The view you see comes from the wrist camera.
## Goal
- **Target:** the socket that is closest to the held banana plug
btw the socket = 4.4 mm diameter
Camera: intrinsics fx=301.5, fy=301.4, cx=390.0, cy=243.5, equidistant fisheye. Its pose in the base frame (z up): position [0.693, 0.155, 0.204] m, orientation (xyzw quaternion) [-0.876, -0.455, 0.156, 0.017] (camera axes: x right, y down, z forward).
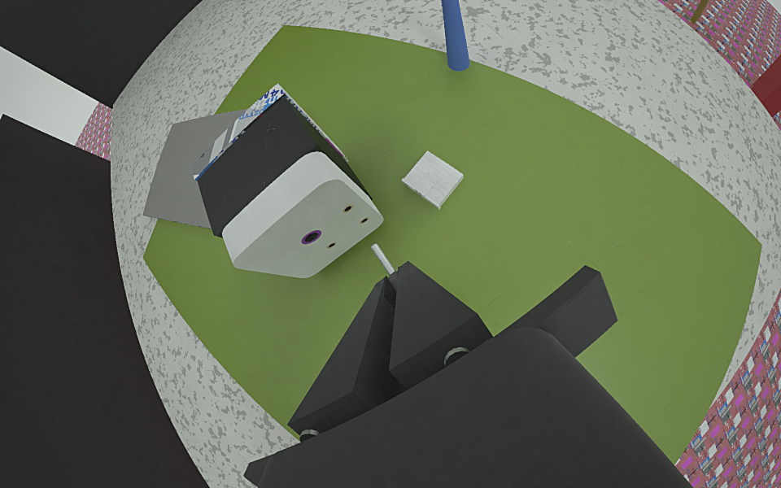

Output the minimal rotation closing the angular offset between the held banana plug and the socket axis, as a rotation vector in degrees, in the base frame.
[0, -6, 0]
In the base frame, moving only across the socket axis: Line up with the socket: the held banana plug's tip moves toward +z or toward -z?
-z
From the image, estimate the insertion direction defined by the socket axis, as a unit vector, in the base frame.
[-1.00, 0.00, 0.00]
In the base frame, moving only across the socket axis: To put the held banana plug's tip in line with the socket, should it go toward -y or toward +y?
-y
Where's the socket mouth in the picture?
[347, 208]
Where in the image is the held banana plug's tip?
[373, 245]
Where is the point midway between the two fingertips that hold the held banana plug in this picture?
[397, 278]
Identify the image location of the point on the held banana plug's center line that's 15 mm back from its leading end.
[389, 269]
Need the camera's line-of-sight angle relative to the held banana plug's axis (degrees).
77
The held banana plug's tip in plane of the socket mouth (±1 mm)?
No
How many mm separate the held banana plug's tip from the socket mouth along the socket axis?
26 mm
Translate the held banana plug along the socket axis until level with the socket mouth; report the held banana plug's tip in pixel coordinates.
[348, 206]
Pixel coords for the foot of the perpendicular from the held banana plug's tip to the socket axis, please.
[372, 247]
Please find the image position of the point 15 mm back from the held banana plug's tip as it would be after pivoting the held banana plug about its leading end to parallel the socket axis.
[389, 269]
